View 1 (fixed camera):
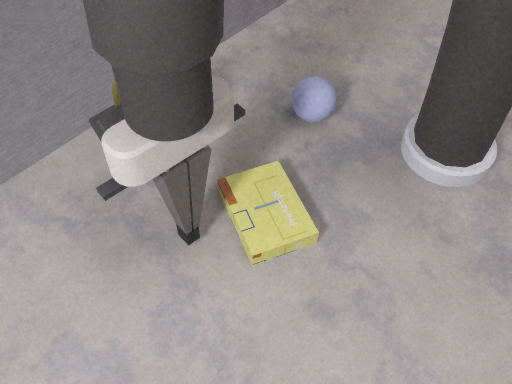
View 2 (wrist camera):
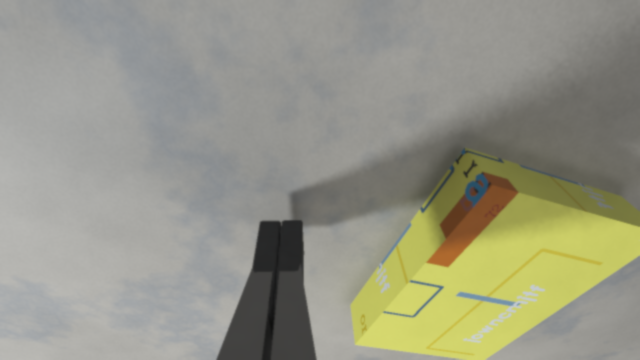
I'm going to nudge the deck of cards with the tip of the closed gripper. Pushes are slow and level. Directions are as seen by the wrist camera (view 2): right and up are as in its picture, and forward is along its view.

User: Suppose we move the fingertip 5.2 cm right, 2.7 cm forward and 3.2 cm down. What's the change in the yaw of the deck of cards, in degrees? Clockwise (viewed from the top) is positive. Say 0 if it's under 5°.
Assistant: -29
